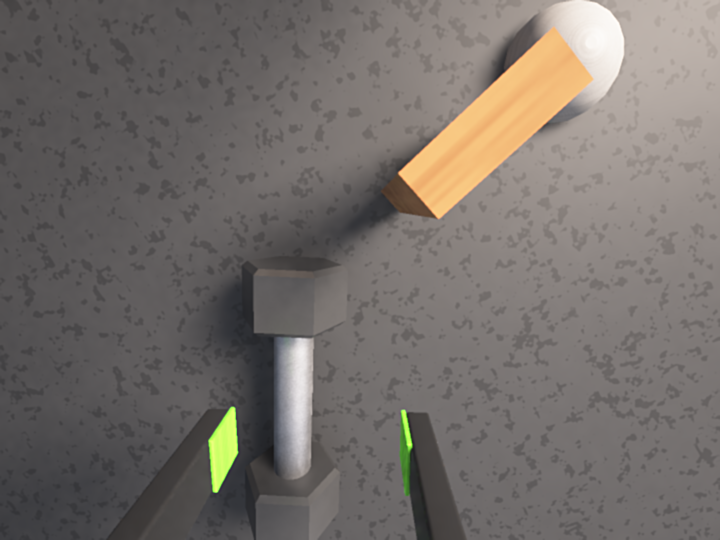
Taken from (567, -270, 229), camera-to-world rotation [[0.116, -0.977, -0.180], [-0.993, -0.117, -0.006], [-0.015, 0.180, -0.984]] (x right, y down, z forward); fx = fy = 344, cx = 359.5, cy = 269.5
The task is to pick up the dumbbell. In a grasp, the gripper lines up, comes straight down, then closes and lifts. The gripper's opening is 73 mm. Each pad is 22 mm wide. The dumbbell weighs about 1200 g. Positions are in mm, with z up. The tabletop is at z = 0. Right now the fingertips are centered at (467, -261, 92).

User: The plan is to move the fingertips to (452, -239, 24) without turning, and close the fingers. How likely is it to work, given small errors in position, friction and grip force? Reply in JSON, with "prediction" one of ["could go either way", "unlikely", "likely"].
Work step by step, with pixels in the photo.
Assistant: Open fingertips: (240, 380) and (352, 381)
Their height above the table: 24 mm
Way in: clear.
The fingers overlap it by 16 mm from their tips.
Width at the pads: 24 mm
Once gripped, the pads press on it head-on.
Weight: about 1200 g
Center of mass: (293, 397), 9 mm horizontally from the middle of where it's gripped
The pads can hold that.
Answer: {"prediction": "likely"}
